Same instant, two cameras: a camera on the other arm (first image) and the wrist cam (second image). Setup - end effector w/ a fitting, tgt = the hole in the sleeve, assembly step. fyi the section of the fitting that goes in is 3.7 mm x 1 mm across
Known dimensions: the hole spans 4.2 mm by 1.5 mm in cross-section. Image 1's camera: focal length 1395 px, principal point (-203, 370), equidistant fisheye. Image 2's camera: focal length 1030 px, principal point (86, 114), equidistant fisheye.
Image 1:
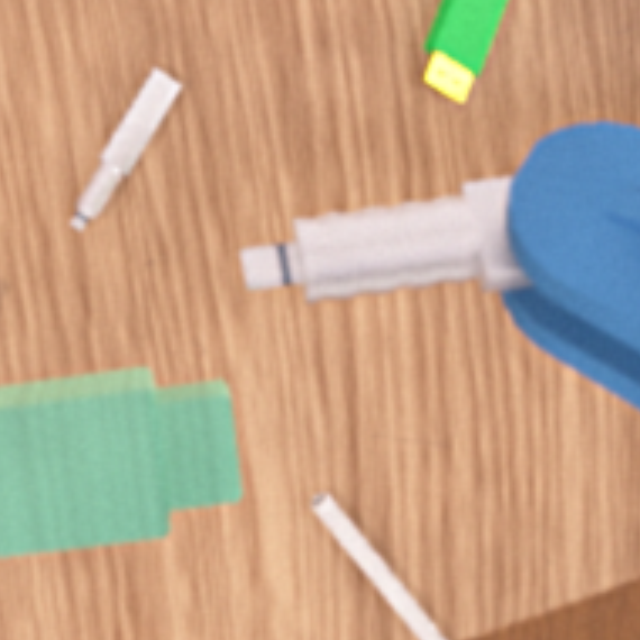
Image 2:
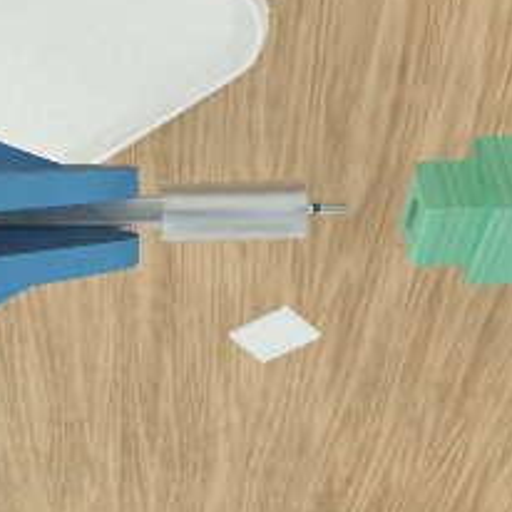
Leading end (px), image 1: (243, 270)
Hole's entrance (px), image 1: (234, 439)
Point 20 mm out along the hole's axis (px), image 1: (494, 402)
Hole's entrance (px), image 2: (411, 214)
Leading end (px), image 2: (344, 207)
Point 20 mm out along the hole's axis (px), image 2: (189, 221)
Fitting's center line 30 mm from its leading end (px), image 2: (51, 213)
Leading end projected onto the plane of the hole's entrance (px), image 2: (370, 206)
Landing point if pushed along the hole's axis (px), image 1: (209, 275)
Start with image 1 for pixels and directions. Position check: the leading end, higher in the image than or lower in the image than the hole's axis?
Higher
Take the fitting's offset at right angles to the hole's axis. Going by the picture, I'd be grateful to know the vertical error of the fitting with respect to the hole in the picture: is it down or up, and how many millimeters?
Up, 12.7 mm
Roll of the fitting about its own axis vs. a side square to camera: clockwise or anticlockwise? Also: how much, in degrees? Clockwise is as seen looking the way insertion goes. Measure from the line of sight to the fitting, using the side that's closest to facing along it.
Hard to tell from this view: somewhere between 51.0 degrees clockwise and 17.0 degrees clockwise. A closer look or another angle would help.
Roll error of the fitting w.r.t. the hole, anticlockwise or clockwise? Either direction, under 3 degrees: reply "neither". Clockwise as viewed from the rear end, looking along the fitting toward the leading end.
Clockwise
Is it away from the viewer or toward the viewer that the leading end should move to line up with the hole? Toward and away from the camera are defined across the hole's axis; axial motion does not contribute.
Toward
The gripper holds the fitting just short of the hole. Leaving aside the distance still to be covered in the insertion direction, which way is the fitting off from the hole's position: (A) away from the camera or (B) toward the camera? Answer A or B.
A
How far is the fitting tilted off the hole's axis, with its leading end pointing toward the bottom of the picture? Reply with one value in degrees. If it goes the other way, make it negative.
0.0
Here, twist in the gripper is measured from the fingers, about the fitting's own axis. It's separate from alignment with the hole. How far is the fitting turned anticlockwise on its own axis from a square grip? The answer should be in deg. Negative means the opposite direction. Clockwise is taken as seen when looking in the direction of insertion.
+7.5
